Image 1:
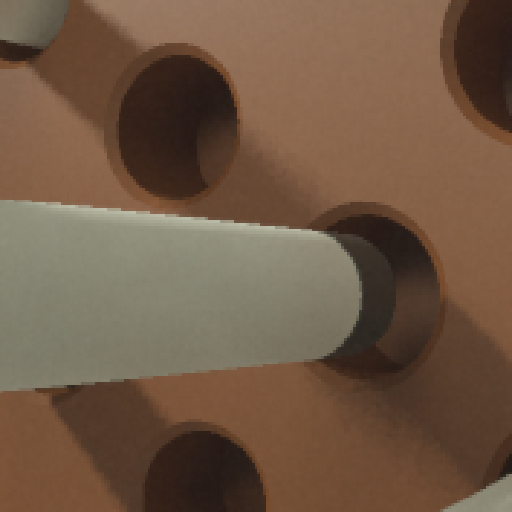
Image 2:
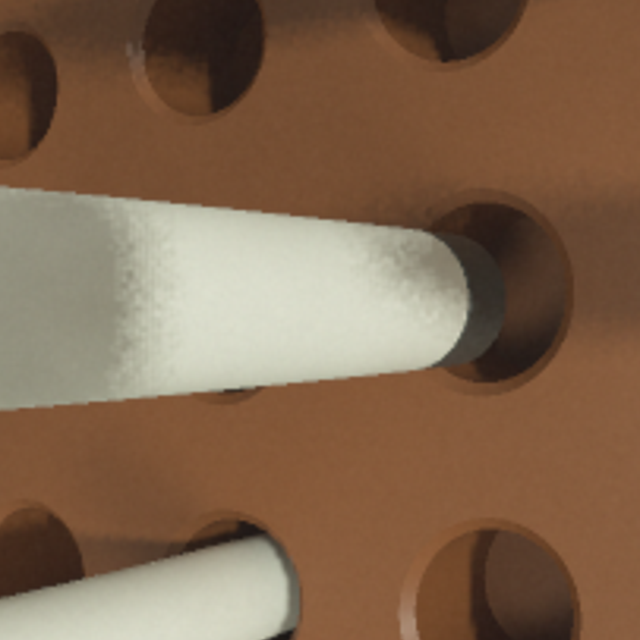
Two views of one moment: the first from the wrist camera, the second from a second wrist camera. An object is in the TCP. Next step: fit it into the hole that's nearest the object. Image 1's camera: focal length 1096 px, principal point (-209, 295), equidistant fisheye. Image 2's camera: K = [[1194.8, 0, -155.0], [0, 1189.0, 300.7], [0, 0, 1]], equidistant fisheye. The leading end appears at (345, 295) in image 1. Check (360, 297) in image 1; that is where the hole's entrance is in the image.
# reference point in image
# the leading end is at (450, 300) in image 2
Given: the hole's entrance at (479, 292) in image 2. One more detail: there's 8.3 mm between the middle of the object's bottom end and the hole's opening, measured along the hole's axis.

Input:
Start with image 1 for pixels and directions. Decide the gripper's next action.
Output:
It's lined up and straight, so slide it straight in.
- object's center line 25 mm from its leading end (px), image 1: (260, 295)
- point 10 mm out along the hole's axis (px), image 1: (332, 297)
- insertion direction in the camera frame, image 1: [0.80, 0.00, 0.60]
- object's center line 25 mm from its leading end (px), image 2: (358, 299)
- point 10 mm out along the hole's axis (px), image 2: (449, 291)
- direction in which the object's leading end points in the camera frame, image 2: [0.80, 0.00, 0.60]
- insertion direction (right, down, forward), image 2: [0.80, 0.00, 0.60]
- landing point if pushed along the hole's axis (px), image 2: (474, 300)
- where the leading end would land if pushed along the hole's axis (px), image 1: (367, 295)

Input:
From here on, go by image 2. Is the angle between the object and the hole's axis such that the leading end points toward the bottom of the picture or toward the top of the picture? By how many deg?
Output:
0°
